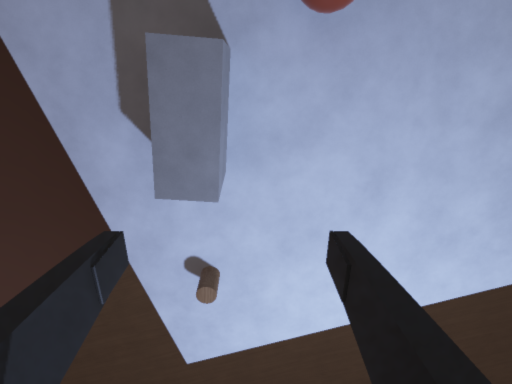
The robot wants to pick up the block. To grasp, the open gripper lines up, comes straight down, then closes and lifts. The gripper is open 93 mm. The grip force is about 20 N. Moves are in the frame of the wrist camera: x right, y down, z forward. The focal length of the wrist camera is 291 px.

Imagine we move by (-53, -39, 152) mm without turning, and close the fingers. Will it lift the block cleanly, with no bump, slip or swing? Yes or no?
No

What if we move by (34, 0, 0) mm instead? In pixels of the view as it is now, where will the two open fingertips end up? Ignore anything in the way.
(201, 247) and (400, 246)

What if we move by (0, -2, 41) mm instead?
(157, 231) and (310, 231)

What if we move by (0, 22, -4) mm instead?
(122, 297) and (329, 296)

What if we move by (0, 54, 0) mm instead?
(126, 364) and (327, 361)
